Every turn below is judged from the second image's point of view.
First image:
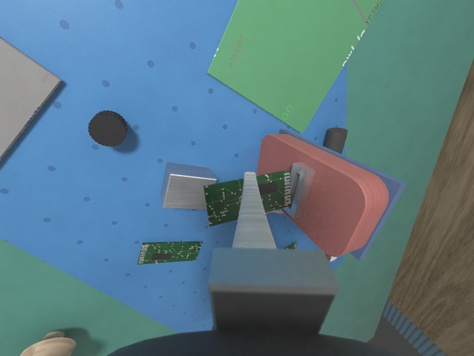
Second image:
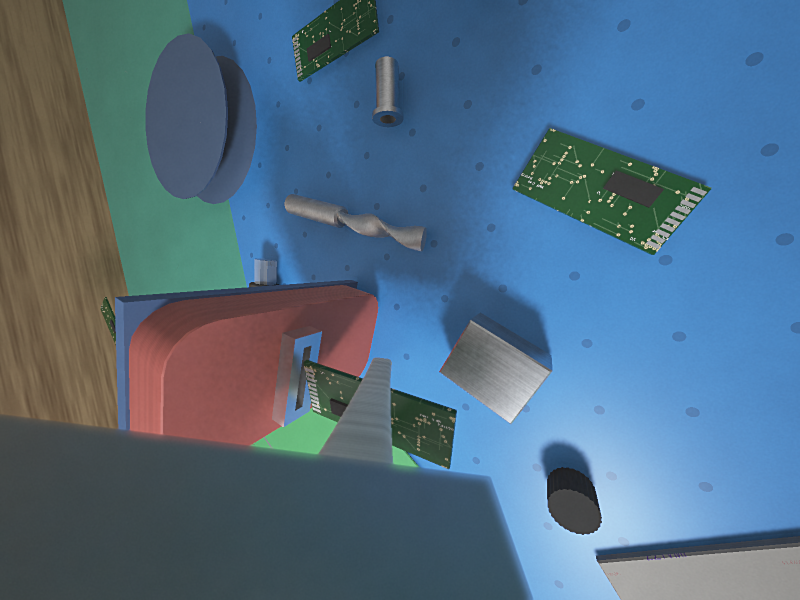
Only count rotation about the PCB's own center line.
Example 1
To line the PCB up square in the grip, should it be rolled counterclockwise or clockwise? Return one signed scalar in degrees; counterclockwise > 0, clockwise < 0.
-16.5

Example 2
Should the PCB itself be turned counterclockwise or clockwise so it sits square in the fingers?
clockwise

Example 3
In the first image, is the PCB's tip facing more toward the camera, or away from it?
away
